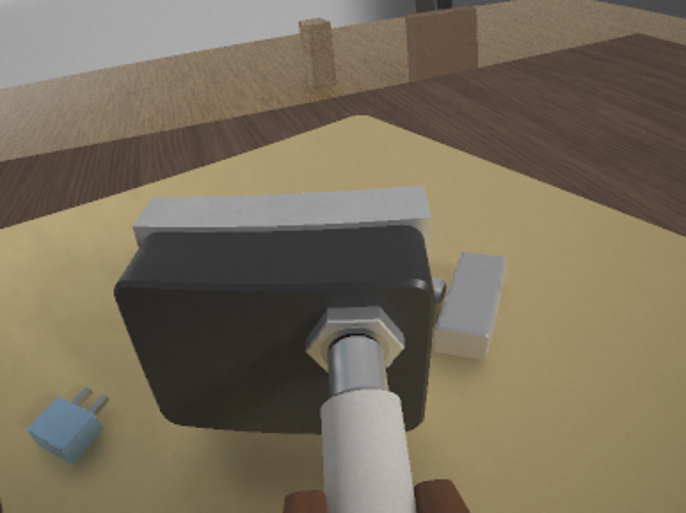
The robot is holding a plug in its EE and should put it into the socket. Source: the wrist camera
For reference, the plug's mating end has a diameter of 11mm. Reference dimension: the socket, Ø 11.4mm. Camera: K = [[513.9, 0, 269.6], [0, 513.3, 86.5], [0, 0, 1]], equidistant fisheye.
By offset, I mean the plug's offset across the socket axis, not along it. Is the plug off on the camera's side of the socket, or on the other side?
the camera's side
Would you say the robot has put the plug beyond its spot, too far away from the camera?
No
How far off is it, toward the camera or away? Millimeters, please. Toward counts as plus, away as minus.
+4.9 mm
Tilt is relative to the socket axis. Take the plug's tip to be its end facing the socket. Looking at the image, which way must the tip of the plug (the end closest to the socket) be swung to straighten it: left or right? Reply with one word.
right
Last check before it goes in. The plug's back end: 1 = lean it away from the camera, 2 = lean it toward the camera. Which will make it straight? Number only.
2
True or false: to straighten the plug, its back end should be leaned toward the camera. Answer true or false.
true
